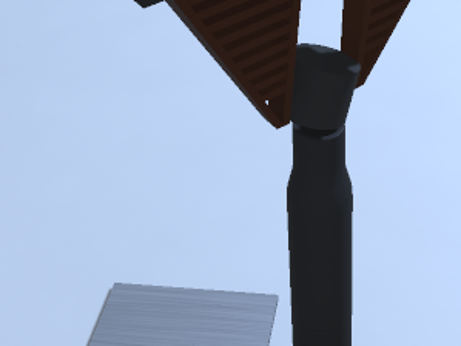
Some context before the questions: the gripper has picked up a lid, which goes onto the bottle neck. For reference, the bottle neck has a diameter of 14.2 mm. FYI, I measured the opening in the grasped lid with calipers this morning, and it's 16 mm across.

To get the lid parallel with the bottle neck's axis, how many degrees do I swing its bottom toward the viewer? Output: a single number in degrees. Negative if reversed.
-12
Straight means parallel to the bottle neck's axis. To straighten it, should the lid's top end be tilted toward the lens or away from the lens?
Toward the lens, 12 degrees.
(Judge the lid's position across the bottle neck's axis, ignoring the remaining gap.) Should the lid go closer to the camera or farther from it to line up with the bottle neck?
Farther
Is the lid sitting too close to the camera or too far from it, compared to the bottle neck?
Too close
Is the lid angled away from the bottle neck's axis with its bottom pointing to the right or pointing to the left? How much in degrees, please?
15° left
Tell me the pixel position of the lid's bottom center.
[310, 113]
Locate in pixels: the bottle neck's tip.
[318, 123]
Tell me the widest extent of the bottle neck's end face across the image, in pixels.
53
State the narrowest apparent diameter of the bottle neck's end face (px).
32
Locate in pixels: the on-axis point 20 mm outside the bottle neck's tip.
[317, 60]
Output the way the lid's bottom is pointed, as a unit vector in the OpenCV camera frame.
[-0.25, 0.91, 0.32]
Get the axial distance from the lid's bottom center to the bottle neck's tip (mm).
8
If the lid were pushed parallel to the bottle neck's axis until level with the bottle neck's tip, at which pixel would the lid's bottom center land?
[310, 139]
